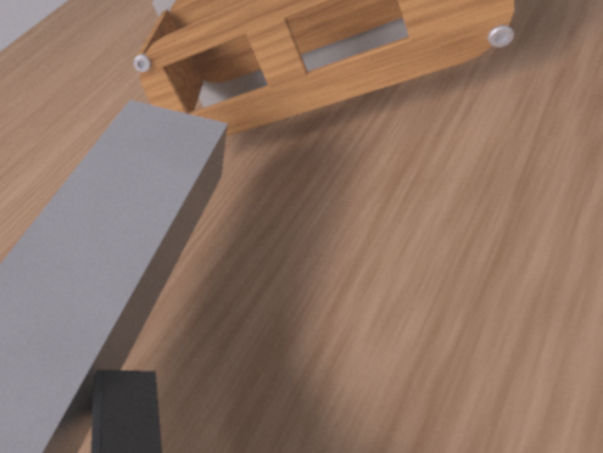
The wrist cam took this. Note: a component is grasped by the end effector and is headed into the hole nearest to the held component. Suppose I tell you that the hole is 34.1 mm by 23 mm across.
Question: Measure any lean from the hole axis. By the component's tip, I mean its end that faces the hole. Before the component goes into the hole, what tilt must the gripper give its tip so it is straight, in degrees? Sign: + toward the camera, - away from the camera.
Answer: -9°
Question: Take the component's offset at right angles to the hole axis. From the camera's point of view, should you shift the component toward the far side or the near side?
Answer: The near side
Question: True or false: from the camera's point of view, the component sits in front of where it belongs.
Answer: False
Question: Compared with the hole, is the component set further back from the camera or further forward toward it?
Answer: Further back
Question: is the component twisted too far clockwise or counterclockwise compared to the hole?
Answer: clockwise
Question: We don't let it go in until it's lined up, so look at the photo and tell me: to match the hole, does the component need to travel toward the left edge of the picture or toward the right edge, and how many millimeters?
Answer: Toward the right edge, 6 mm
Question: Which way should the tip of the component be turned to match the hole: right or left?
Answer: Left
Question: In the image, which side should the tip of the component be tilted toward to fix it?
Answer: Left
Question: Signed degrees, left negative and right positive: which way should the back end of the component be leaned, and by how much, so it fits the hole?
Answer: +9°
